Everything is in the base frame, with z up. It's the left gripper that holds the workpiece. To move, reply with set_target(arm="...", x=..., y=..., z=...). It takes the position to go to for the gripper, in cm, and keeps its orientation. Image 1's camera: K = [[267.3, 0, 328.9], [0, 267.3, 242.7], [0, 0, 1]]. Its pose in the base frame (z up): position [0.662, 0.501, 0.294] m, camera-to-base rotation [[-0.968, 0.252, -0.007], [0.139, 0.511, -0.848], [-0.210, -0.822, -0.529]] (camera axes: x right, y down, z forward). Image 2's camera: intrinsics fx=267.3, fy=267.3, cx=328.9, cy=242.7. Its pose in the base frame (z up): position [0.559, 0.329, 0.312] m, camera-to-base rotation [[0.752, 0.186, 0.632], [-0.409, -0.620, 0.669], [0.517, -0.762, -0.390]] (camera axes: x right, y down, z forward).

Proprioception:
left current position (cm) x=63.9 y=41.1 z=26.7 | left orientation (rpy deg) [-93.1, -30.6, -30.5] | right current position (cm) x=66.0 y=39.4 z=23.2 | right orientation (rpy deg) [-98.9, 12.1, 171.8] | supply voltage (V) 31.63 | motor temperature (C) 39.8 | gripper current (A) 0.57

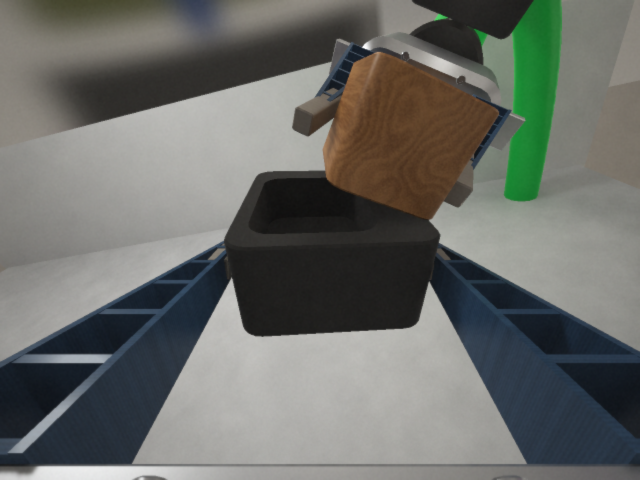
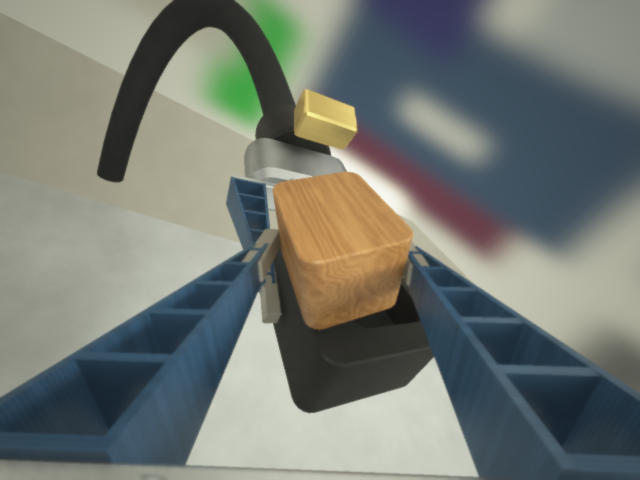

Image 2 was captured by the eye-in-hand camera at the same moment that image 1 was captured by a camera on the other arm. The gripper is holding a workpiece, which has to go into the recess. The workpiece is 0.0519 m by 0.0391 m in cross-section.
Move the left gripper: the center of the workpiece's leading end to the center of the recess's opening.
set_target(arm="left", x=66.3, y=41.1, z=26.5)
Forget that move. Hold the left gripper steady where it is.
set_target(arm="left", x=63.9, y=41.1, z=26.7)
